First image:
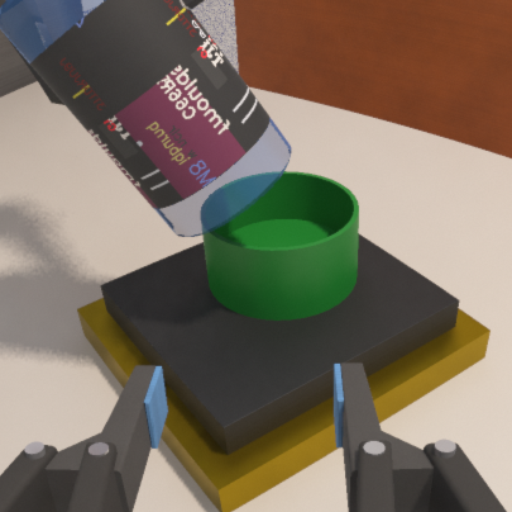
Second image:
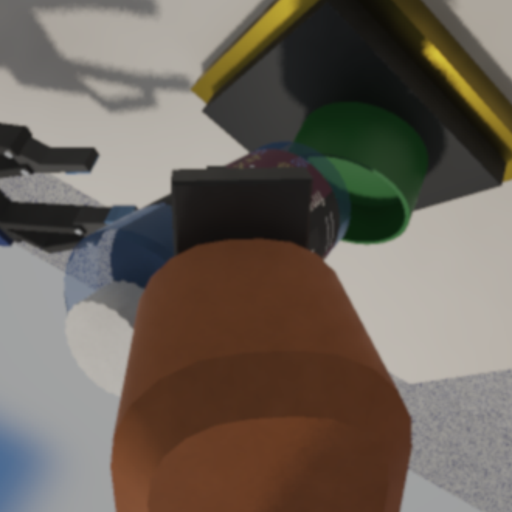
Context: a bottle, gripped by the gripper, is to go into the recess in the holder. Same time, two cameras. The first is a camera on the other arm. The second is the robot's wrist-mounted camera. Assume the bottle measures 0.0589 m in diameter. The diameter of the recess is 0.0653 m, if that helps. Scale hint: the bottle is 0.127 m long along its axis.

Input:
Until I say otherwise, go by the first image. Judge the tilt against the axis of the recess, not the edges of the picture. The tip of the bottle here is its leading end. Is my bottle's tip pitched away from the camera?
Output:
No.
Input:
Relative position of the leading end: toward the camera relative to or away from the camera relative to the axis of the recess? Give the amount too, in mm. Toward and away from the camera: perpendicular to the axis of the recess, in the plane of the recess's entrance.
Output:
14.0 mm toward
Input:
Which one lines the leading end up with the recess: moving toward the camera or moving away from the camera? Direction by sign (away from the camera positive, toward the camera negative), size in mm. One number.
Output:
14.0
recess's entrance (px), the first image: (279, 207)
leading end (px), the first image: (233, 190)
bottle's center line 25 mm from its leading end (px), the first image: (197, 144)
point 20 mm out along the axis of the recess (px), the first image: (277, 166)
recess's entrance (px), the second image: (339, 202)
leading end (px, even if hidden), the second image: (290, 201)
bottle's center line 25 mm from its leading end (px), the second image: (268, 219)
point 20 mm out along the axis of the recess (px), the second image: (325, 234)
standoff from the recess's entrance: 17.2 mm
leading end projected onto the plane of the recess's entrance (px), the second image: (303, 175)
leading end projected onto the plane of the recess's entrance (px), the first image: (237, 226)
